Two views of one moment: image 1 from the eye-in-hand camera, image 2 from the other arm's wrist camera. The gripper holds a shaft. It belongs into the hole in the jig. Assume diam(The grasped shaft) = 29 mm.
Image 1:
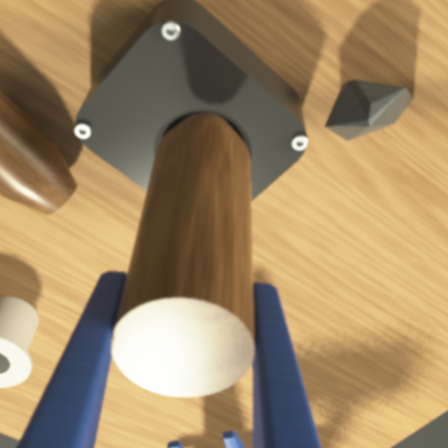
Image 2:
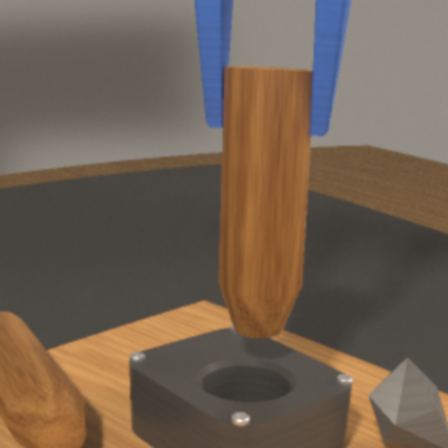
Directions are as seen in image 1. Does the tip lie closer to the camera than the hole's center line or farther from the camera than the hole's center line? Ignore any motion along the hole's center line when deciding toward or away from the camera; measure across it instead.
Closer
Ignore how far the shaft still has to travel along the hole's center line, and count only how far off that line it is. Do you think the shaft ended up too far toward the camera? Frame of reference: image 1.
Yes
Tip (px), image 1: (205, 136)
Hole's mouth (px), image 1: (202, 152)
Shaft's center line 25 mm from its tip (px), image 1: (201, 176)
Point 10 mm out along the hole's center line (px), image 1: (201, 167)
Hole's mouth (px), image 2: (246, 379)
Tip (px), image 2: (257, 329)
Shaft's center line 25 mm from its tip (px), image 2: (261, 262)
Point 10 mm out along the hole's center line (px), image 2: (247, 352)
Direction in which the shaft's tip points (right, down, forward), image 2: [-0.03, 0.88, 0.48]
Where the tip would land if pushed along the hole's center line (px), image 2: (256, 363)
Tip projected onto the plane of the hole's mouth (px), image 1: (207, 118)
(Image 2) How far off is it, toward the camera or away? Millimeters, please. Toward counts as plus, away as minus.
-13.6 mm
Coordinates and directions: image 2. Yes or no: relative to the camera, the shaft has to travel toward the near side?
Yes
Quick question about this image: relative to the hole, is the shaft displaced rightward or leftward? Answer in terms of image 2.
It's displaced rightward.
